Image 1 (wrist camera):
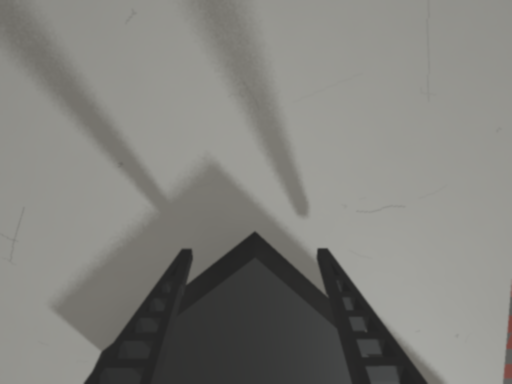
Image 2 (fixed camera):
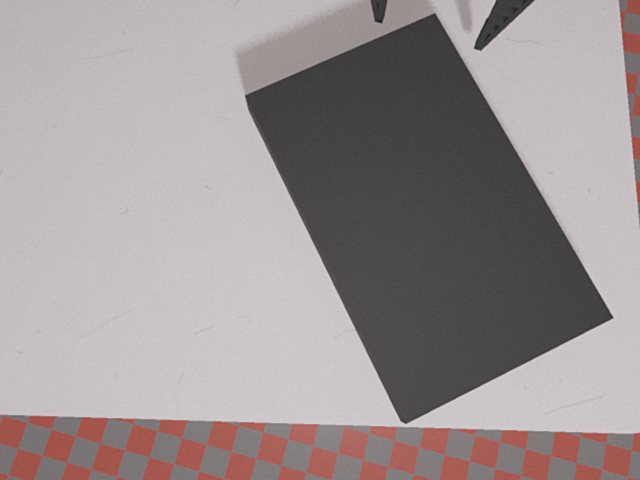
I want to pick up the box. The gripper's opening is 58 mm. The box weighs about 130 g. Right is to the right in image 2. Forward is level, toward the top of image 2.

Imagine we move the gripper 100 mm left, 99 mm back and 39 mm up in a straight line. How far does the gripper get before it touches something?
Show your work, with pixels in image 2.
Path of the gripper's tip: (428, 32) to (255, 162)
Height above the table: 10 mm to 49 mm
After 16 mm, a finger hits the box at (460, 55).
Answer: About 16 mm
